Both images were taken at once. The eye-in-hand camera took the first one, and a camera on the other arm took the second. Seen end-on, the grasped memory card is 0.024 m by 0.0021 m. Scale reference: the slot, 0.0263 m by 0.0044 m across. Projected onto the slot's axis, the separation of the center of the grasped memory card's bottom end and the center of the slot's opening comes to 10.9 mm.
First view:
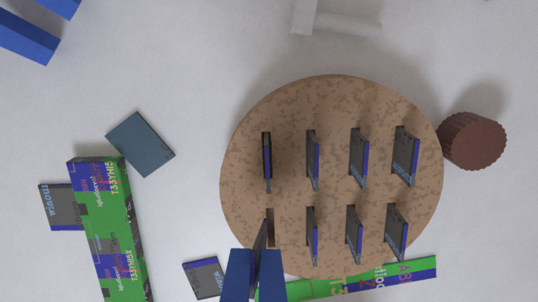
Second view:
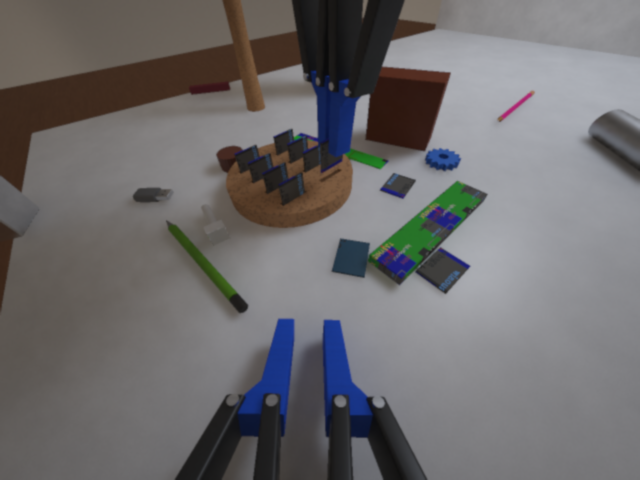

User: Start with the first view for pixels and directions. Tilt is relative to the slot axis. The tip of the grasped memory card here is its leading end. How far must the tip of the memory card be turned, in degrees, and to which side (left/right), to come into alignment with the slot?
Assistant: 10.1 degrees, left

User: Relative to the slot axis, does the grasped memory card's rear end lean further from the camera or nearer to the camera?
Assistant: Nearer

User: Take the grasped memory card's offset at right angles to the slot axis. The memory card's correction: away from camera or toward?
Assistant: Away from the camera.
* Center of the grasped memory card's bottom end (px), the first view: (265, 238)
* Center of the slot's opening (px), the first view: (270, 228)
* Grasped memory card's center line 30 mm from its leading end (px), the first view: (252, 273)
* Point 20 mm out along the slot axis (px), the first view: (271, 251)
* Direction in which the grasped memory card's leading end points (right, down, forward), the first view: [0.17, -0.25, 0.96]
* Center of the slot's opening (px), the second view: (330, 175)
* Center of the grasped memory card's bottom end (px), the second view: (331, 166)
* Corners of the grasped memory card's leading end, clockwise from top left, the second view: (320, 172), (340, 160), (342, 161), (321, 173)
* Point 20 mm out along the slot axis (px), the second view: (330, 155)
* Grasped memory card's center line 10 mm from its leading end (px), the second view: (331, 158)
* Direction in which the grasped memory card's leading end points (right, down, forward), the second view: [0.01, 0.49, 0.87]
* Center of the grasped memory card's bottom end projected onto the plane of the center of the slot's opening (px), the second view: (331, 177)
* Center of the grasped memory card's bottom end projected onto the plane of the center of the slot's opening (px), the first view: (265, 226)
